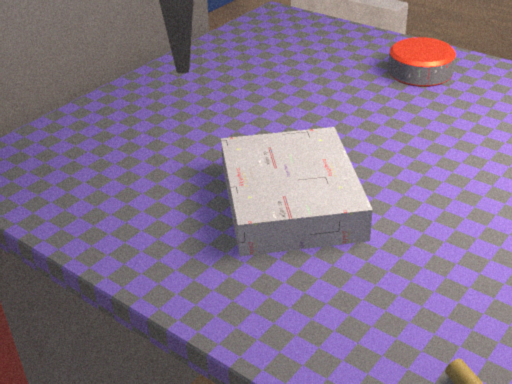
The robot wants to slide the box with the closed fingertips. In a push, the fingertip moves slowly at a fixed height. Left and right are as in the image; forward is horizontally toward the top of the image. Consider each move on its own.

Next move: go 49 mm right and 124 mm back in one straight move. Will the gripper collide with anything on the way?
No.

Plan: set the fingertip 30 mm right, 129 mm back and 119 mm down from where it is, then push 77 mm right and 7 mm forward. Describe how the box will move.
It slides, and turns counterclockwise by about 30° (seen from above).

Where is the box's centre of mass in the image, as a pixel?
(290, 186)
